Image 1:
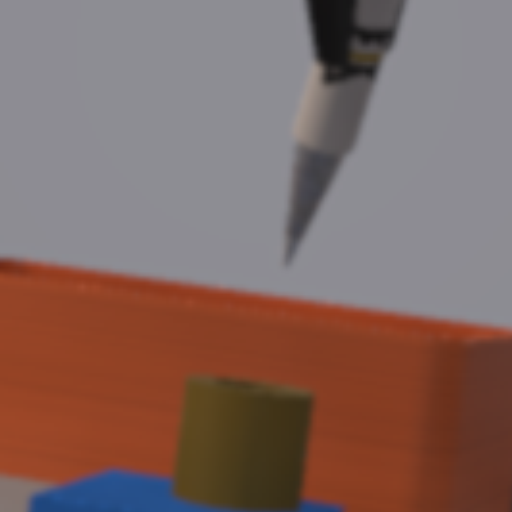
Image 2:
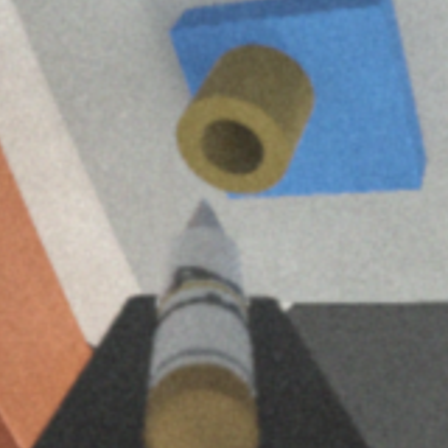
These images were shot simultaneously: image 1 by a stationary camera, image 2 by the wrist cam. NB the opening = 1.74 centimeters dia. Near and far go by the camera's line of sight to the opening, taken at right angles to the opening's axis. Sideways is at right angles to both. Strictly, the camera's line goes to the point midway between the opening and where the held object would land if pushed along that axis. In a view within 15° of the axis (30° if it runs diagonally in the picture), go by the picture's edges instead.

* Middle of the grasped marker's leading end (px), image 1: [284, 265]
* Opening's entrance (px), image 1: [250, 385]
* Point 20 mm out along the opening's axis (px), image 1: [261, 300]
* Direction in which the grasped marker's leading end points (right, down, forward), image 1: [-0.26, 0.89, 0.38]
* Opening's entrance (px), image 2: [231, 147]
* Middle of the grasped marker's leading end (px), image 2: [204, 200]
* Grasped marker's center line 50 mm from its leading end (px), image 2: [202, 301]
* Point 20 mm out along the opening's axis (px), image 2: [205, 196]
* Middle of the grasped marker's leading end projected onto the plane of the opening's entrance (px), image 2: [242, 128]
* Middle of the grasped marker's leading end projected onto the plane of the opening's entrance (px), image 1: [268, 389]

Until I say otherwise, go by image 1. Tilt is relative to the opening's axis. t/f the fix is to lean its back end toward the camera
false

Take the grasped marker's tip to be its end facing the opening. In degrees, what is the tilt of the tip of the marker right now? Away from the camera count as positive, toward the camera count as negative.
+27°

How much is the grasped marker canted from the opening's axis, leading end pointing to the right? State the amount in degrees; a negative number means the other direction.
-9

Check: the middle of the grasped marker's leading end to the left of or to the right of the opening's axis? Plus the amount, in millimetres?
Right, 4.4 mm

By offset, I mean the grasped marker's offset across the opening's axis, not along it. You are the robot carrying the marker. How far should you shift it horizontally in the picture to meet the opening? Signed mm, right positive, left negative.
-4.4 mm

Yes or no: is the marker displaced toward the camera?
Yes

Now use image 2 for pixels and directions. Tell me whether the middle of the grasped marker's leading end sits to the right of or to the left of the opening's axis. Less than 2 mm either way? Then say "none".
none
